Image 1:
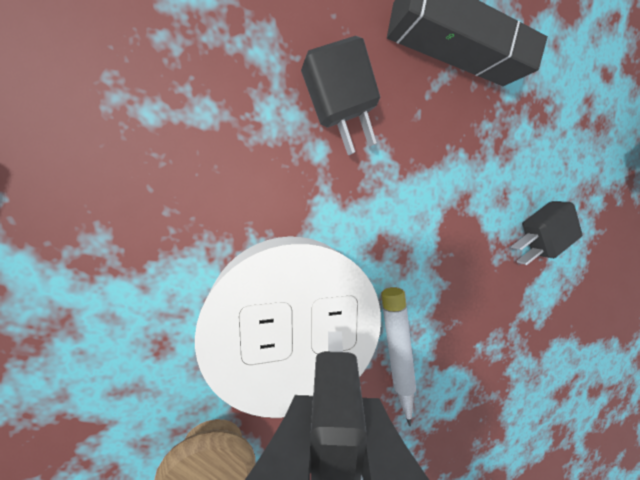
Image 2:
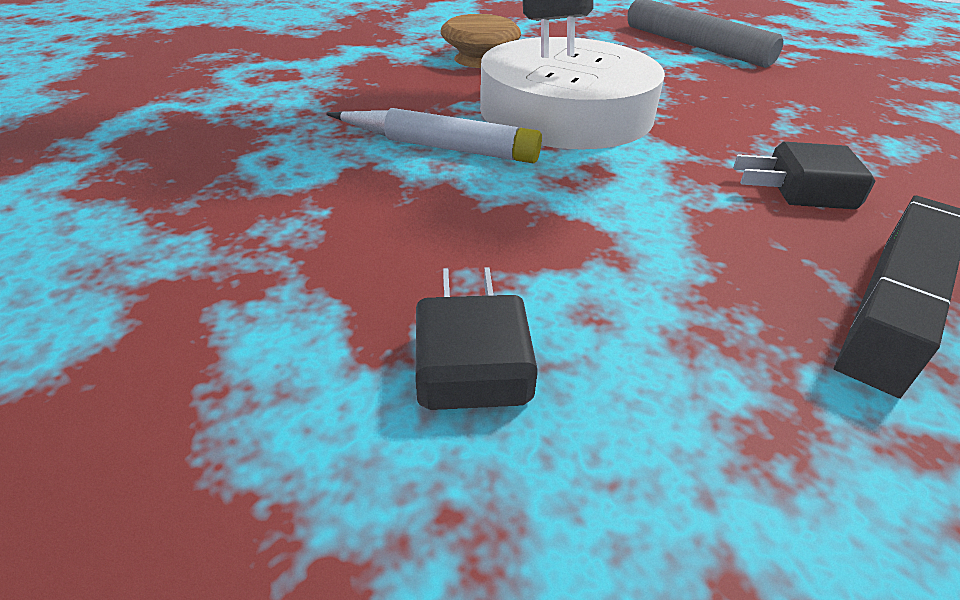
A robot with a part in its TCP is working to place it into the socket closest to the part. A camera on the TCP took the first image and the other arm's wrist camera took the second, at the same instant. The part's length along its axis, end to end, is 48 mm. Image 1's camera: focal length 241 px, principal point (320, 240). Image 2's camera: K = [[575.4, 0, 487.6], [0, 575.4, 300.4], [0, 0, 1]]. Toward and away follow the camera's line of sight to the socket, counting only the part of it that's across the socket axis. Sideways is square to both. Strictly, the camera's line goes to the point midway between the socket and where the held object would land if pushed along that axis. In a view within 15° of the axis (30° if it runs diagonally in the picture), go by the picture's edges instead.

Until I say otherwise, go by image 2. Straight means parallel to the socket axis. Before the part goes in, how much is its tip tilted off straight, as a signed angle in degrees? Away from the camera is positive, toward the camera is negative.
-20°
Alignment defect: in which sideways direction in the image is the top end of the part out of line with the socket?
Left
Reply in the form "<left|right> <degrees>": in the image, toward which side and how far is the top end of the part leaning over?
left 6
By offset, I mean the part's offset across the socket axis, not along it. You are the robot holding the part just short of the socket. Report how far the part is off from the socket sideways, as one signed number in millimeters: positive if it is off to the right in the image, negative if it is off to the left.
-3.1 mm
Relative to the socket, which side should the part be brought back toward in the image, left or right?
Right
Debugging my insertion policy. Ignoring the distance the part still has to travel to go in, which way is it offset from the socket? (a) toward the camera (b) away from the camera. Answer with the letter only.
b
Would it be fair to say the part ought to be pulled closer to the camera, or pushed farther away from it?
pulled
